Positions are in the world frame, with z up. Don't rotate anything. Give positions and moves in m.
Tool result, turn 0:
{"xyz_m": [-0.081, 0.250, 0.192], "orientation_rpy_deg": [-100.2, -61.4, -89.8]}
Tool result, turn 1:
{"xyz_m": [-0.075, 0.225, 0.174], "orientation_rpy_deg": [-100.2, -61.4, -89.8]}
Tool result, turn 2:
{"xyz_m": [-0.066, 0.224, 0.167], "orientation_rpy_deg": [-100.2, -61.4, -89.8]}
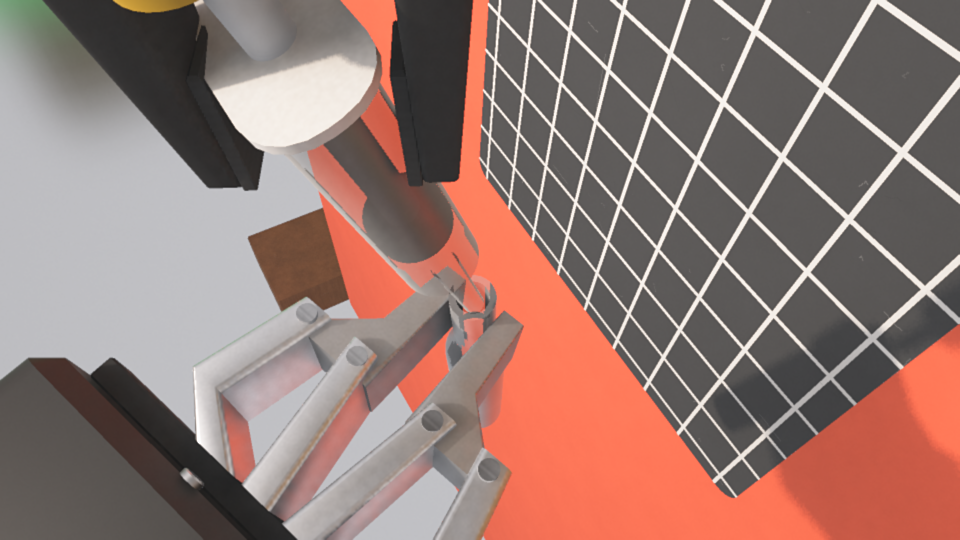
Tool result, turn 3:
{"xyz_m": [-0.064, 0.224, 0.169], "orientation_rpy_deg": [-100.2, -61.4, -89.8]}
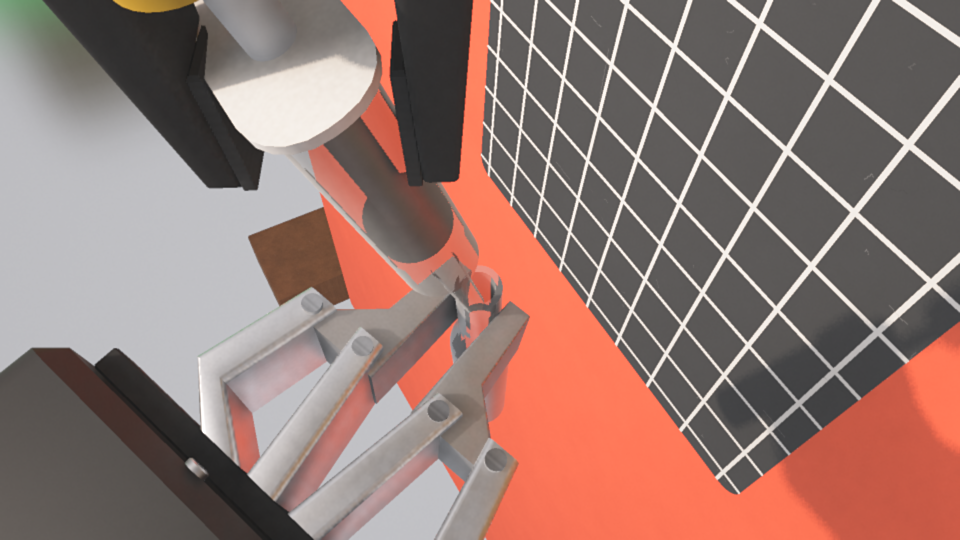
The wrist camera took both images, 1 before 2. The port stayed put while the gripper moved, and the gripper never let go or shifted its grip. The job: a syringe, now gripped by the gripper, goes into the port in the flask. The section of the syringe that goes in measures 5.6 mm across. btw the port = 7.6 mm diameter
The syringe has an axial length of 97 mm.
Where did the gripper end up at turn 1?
[-0.075, 0.225, 0.174]
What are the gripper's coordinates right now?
[-0.064, 0.224, 0.169]
